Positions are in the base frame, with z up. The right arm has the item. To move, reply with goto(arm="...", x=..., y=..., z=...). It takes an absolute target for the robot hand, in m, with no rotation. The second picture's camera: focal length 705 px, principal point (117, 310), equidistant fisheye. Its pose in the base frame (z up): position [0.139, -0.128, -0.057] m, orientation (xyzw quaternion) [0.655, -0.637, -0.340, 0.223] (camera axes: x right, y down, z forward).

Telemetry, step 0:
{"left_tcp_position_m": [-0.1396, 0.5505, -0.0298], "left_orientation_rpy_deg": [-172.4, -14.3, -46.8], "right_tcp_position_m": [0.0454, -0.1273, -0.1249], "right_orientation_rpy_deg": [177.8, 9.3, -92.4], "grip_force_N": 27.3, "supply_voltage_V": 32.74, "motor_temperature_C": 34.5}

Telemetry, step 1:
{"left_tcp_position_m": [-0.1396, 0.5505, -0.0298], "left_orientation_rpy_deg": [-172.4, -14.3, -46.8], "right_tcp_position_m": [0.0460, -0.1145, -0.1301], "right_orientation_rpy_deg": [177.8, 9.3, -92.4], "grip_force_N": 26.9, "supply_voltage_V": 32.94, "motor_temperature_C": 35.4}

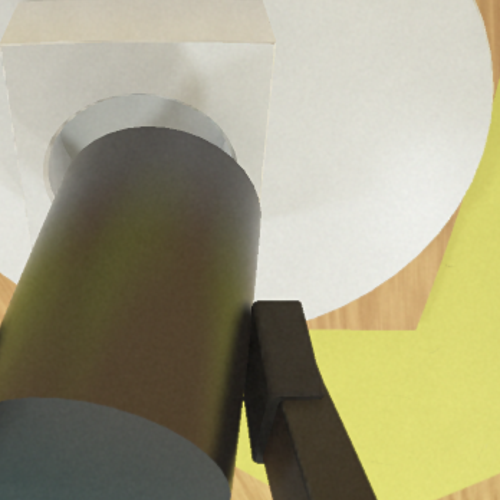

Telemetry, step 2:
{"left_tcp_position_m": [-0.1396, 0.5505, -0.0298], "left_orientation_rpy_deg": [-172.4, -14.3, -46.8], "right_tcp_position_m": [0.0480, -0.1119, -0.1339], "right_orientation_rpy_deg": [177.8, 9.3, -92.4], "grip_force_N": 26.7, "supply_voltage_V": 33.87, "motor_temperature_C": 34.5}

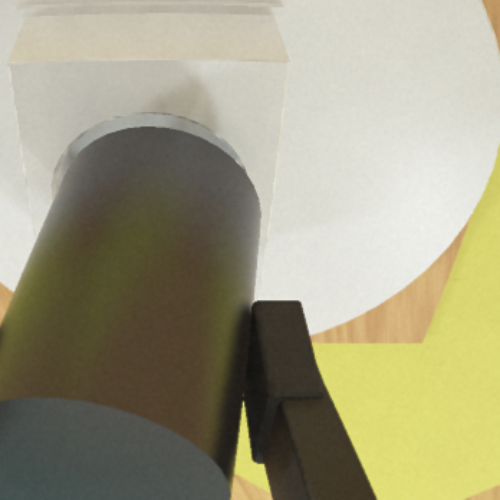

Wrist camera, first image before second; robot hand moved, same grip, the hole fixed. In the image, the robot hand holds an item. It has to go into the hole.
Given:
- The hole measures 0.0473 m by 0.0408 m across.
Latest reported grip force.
26.7 N

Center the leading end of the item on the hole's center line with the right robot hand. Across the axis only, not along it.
goto(arm="right", x=0.0434, y=-0.1098, z=-0.1337)
